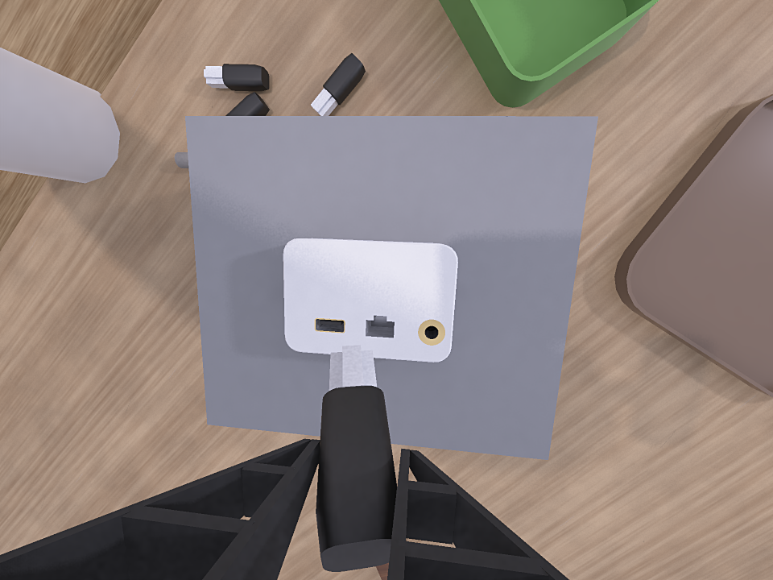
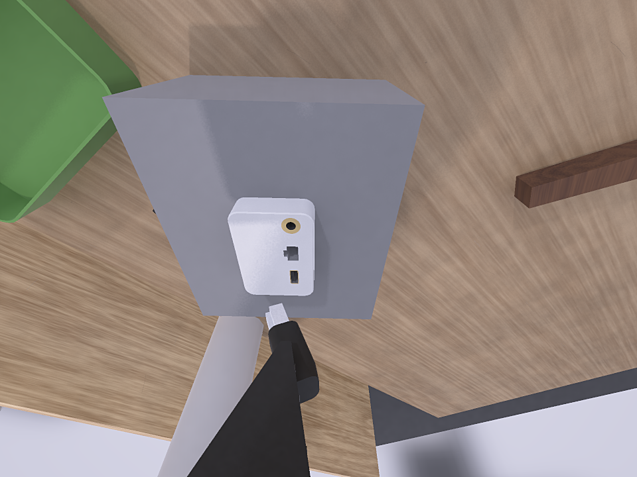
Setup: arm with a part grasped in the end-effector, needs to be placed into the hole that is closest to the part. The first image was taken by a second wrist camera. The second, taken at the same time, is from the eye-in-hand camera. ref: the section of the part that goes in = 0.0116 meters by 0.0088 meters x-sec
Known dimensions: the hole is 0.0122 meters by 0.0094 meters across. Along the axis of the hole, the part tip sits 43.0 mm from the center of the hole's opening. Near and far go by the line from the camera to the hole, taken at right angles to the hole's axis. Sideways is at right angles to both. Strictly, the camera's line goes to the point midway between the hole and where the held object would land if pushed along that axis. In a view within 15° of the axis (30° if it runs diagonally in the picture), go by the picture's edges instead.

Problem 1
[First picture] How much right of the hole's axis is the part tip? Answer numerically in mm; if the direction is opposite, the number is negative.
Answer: -3.9

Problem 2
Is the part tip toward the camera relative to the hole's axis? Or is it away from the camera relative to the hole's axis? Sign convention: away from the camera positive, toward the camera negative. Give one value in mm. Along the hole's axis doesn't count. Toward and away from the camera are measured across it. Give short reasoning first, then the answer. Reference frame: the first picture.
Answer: The first picture: tip at [351, 359], hole at [379, 329]
The second picture: tip at [276, 313], hole at [292, 253]
Let g be the gap along the axis, d the offset away from the first picture's camera, and s the offset to the right in the first picture
s ≈ -3.9 mm
In the first picture it looks 11.0 mm out along the axis: 0.32 g + 0.95 d + 0.04 s = 11.0
In the second picture it looks 31.3 mm out along the axis: 0.68 g + 0.19 d - 0.71 s = 31.3
Solving: g = 42.7 mm, d = -2.6 mm
Final answer: -2.6

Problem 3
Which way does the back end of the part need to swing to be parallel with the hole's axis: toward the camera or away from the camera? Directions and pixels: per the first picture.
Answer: toward
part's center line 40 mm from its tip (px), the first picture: [358, 526]
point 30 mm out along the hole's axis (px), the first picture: [367, 356]
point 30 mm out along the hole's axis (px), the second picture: [287, 290]
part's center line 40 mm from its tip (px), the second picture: [300, 381]
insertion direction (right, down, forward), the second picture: [0.01, -0.62, 0.78]
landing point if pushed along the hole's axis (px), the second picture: [286, 256]
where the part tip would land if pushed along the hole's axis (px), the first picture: [374, 319]

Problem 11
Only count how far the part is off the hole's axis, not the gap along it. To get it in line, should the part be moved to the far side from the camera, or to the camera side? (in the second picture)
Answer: To the camera side, 3.1 mm.

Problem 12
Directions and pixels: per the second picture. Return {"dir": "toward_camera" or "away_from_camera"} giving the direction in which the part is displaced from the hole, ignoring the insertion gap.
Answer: {"dir": "away_from_camera"}
